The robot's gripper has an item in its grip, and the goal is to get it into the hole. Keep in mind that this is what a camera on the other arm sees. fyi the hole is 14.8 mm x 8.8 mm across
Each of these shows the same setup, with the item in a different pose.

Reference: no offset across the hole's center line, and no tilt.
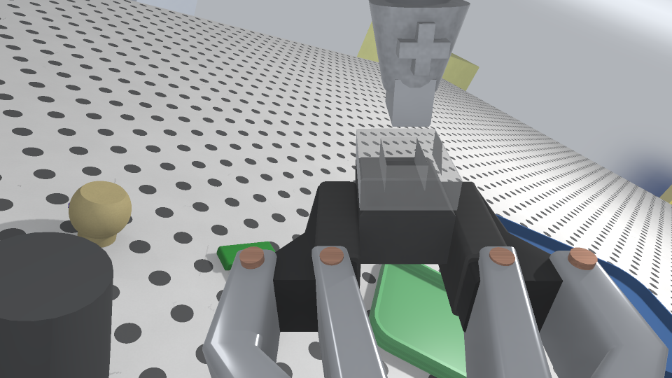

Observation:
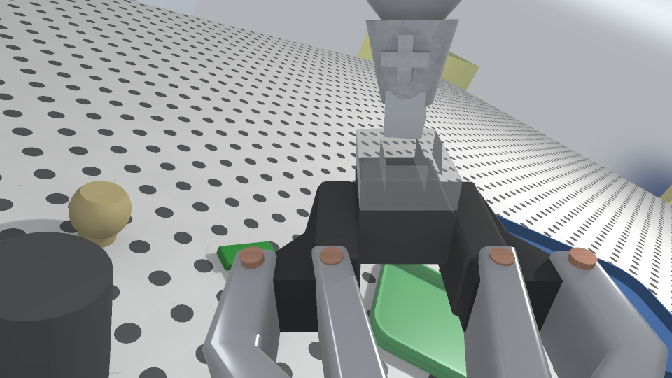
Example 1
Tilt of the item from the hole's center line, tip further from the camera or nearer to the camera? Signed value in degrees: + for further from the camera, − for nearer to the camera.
-7.5

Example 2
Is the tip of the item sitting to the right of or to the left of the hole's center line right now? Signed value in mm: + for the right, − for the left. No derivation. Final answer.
0.2

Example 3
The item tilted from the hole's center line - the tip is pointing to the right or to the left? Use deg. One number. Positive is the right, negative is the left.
1.6

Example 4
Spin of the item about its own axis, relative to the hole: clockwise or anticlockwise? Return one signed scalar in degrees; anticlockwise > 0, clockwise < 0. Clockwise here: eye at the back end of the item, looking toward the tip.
-14.1
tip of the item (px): (405, 130)
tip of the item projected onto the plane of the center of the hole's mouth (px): (403, 149)
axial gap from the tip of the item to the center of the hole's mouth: 4.9 mm

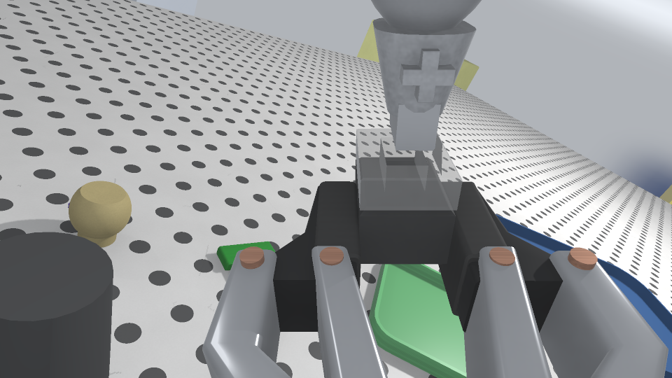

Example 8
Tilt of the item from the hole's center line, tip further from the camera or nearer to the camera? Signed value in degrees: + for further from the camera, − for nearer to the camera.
0.0

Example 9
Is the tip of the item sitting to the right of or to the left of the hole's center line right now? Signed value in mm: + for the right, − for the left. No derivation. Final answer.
1.3

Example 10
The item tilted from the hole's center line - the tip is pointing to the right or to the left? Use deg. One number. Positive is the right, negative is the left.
0.0

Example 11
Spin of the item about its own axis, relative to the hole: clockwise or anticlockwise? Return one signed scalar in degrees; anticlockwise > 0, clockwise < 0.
-1.3
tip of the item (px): (410, 137)
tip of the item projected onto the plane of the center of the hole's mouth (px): (408, 157)
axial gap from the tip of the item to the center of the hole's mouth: 4.8 mm

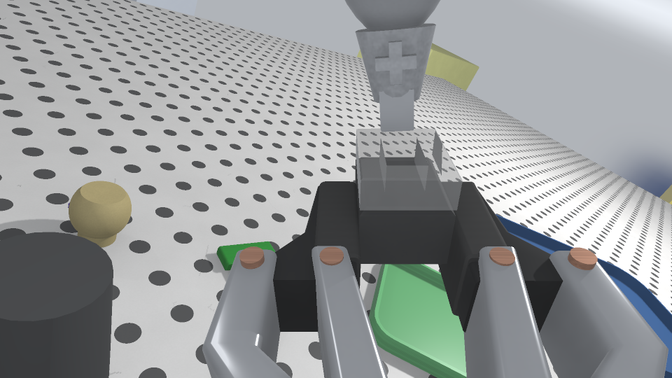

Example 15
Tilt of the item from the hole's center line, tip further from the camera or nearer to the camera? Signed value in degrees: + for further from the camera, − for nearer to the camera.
-6.4

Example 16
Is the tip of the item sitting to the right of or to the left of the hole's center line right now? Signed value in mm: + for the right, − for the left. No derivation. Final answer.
-1.9

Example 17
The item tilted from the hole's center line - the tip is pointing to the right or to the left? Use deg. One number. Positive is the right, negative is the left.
5.8

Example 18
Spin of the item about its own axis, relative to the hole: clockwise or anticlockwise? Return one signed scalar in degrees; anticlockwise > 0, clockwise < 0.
-7.0
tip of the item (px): (397, 123)
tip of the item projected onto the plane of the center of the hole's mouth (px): (396, 130)
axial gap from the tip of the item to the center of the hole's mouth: 1.7 mm

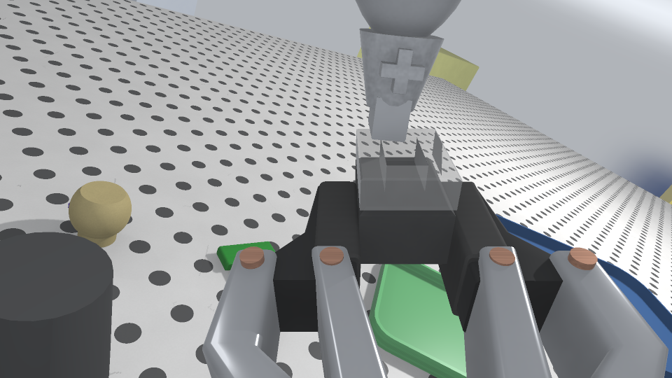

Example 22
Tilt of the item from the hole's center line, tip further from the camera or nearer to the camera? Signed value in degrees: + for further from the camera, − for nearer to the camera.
-7.0

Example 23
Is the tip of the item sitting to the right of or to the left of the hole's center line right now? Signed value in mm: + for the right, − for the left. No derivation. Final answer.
-4.4

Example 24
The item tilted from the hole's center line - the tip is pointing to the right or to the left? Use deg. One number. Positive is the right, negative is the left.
-4.5

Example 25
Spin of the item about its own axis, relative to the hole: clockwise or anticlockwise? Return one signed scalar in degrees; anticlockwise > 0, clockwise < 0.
-0.7
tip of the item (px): (385, 132)
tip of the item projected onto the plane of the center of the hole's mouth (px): (384, 137)
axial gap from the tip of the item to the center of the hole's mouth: 1.2 mm

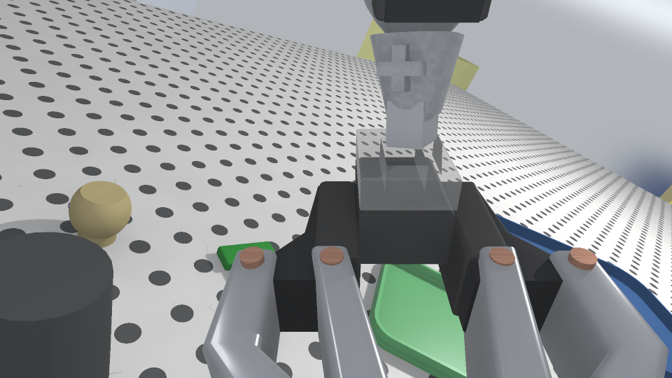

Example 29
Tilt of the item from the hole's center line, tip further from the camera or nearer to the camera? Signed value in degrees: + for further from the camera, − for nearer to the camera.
-13.9

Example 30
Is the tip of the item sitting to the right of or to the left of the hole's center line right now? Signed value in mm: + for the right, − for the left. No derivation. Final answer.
2.0

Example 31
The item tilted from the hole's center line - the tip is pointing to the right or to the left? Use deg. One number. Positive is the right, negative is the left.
3.0

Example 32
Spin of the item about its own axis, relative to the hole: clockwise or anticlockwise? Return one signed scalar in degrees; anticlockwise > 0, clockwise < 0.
-26.3
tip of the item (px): (412, 143)
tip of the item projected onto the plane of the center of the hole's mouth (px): (411, 151)
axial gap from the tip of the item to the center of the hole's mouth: 2.0 mm

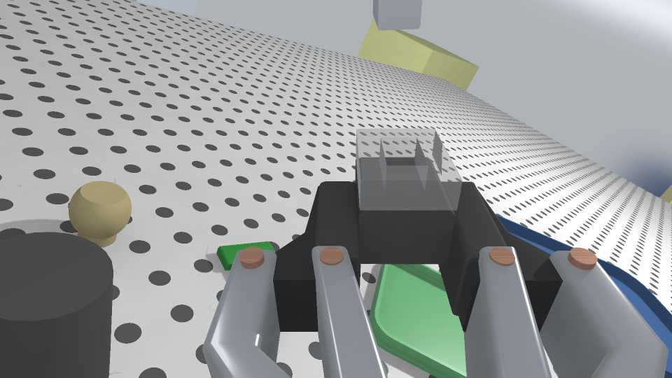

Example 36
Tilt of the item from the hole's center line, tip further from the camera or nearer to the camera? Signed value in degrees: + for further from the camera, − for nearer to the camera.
2.4

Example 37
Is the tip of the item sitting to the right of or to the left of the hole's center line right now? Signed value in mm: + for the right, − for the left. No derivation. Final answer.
-3.9

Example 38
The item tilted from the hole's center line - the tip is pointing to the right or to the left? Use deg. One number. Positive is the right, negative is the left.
1.5

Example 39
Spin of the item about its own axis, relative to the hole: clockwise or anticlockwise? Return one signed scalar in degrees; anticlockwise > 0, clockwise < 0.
0.0
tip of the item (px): (394, 22)
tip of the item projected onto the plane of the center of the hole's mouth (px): (386, 144)
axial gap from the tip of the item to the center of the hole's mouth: 26.6 mm

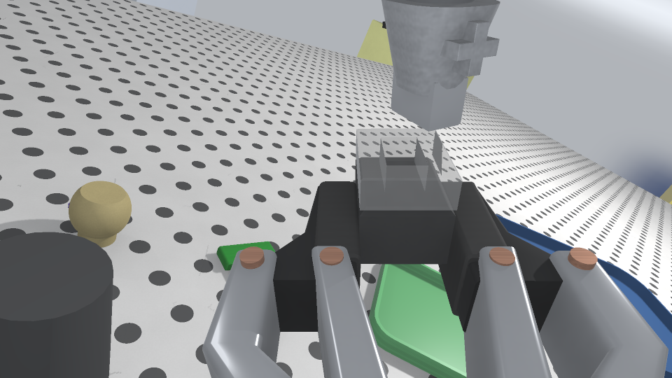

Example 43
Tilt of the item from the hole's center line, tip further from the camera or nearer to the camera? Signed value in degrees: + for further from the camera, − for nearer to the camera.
0.4

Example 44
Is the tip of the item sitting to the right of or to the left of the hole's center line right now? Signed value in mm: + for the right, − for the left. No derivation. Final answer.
3.8

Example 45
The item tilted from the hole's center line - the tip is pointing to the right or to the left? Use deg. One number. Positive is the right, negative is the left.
-0.1

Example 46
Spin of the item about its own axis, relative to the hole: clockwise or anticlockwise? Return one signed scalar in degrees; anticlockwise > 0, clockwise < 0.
26.2
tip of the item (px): (423, 117)
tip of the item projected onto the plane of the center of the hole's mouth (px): (419, 154)
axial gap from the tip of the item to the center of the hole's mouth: 8.8 mm
